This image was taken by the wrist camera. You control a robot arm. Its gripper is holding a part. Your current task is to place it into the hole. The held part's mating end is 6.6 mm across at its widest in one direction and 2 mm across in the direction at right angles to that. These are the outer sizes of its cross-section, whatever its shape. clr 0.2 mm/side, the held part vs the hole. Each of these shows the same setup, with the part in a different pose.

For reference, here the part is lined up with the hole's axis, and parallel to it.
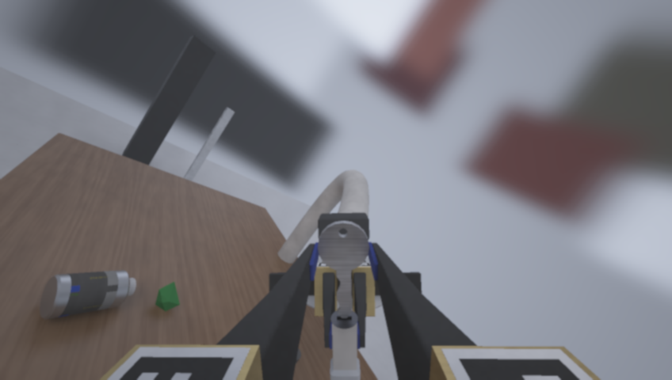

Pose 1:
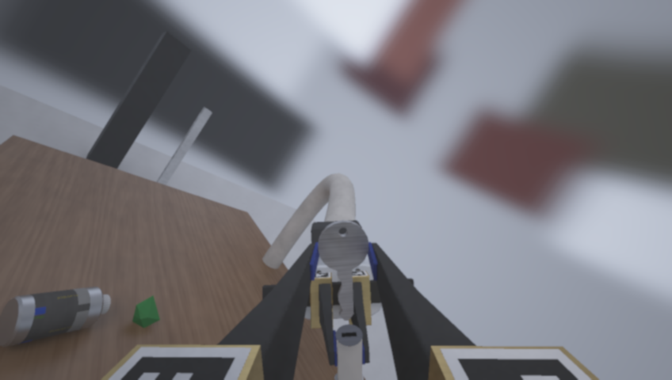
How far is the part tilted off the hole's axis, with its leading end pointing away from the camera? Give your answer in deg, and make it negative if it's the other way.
-2.7
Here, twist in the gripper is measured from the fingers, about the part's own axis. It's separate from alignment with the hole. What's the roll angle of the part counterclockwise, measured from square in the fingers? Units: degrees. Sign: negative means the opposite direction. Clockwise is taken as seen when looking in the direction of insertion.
7.7
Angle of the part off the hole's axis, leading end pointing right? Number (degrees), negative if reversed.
1.5
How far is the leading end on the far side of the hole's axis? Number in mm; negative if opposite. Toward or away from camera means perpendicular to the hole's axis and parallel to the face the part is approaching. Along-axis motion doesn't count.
-0.2
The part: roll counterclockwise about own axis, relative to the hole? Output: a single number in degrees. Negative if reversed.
3.2
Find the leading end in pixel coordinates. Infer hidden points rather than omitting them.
(346, 319)
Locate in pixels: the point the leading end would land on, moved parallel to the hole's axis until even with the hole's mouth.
(346, 335)
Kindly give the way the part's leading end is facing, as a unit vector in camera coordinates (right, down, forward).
[0.04, 0.99, 0.14]
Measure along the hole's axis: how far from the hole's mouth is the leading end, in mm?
8.5 mm

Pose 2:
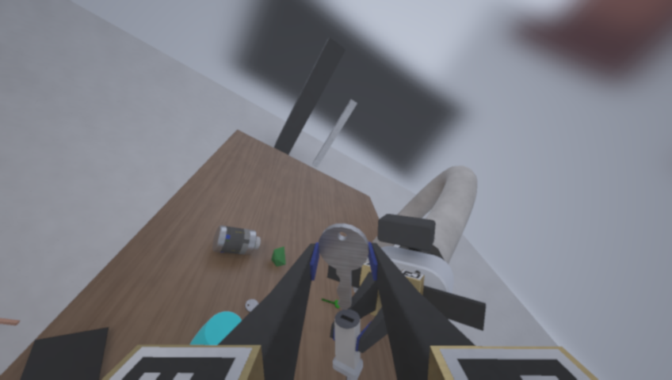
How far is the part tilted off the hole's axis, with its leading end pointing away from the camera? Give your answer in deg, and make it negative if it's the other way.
7.9
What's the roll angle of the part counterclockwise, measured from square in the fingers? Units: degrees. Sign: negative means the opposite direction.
-12.7
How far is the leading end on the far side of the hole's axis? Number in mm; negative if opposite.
-0.6
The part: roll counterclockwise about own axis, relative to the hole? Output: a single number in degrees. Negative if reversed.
16.3
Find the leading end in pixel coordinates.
(344, 308)
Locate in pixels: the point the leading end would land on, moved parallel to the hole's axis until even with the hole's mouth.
(344, 319)
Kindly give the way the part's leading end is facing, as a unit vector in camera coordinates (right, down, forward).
[0.03, 0.93, 0.36]
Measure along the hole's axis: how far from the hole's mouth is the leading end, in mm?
6.7 mm

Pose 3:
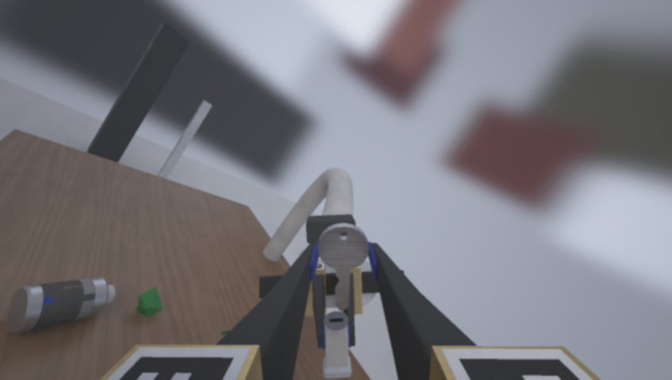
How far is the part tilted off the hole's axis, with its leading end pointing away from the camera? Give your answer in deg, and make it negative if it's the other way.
7.9
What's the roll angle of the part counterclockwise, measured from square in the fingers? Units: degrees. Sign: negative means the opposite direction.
-0.1
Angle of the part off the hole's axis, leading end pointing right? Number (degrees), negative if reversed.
-1.7
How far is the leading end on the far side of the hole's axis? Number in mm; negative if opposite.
-1.5
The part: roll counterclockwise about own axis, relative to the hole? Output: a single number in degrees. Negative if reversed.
-4.3
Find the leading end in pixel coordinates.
(341, 308)
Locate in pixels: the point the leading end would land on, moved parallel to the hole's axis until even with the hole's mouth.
(341, 322)
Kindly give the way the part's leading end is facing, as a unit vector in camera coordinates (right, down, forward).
[-0.01, 0.94, 0.35]
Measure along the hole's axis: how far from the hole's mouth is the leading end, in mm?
7.8 mm

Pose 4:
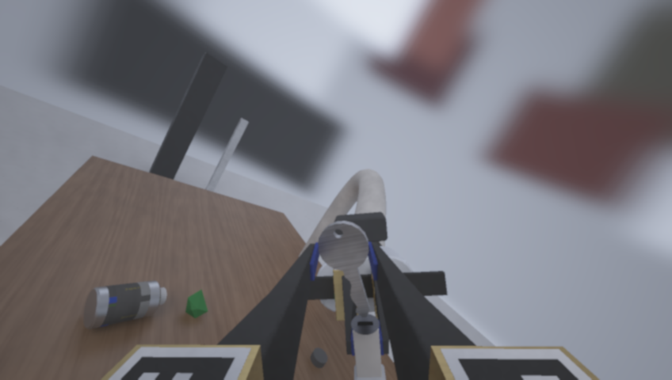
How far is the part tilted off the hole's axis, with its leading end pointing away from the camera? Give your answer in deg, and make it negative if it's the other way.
-0.4
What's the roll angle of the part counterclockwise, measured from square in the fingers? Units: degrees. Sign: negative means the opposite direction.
-8.6
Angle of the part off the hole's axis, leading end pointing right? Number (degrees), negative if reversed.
10.9
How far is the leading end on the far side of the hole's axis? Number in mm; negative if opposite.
3.1
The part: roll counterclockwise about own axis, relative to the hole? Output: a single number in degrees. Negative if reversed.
-5.1
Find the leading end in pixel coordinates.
(364, 315)
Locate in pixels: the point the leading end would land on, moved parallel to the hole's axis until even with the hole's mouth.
(364, 318)
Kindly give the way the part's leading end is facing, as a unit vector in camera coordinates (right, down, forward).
[0.29, 0.95, 0.16]
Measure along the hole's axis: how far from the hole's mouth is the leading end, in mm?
1.6 mm

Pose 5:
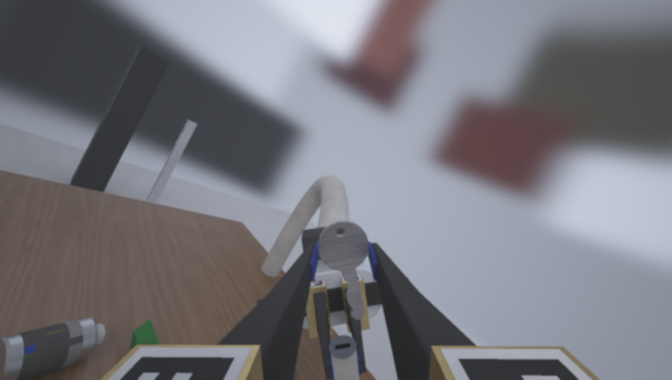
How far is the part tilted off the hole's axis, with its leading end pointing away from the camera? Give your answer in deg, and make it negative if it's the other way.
-3.5
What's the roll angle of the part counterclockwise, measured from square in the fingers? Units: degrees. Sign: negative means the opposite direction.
5.8
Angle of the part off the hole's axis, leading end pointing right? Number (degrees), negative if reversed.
5.4
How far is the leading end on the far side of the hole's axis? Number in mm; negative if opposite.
1.7
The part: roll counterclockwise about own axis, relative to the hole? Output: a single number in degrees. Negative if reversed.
-0.7
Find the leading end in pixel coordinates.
(358, 318)
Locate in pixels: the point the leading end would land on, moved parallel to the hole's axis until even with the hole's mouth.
(361, 341)
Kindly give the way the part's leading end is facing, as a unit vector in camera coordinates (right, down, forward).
[0.20, 0.97, 0.13]
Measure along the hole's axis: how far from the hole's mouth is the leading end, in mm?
12.3 mm

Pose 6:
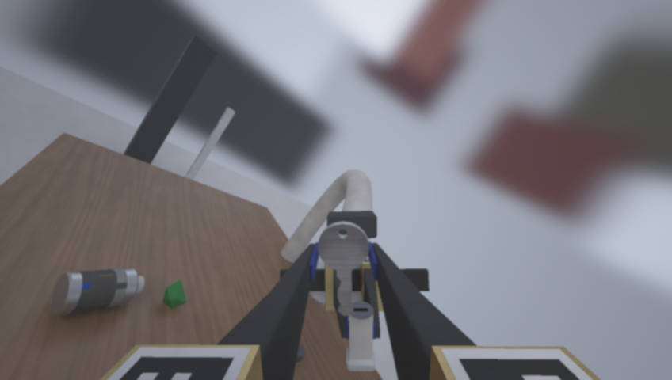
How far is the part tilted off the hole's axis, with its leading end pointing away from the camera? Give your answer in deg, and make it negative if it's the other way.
3.0
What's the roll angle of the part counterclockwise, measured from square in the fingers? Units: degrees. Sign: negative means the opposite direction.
-1.2
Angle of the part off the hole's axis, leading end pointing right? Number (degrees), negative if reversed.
0.6
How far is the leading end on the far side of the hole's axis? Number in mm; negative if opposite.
-3.6
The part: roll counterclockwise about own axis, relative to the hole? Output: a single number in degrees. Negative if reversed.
-1.3
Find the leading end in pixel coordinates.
(345, 314)
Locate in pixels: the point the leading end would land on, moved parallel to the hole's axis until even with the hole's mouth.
(345, 314)
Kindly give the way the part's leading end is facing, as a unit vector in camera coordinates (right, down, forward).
[0.03, 0.97, 0.24]
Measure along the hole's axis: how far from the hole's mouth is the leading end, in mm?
0.2 mm

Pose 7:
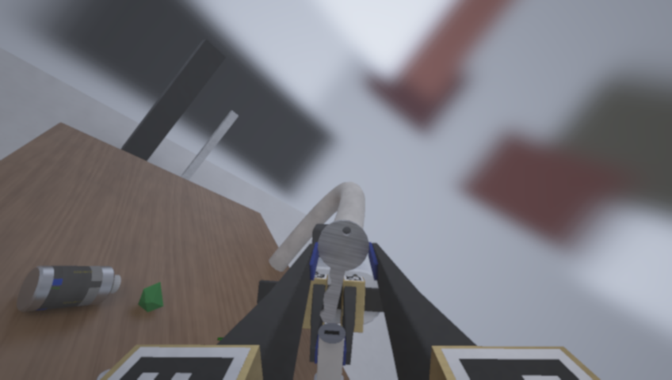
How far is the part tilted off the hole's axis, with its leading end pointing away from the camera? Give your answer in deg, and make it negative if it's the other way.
-5.7
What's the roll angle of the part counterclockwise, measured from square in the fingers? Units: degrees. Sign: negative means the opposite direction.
1.0
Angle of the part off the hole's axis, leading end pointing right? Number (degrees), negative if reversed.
-9.3
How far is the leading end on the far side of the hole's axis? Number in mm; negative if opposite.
-2.7
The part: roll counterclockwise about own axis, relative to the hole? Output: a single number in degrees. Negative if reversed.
0.0
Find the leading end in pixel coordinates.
(325, 321)
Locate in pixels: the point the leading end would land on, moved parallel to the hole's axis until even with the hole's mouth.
(324, 336)
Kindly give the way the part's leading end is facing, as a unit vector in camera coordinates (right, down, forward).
[-0.22, 0.97, 0.05]
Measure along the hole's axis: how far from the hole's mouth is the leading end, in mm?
7.7 mm
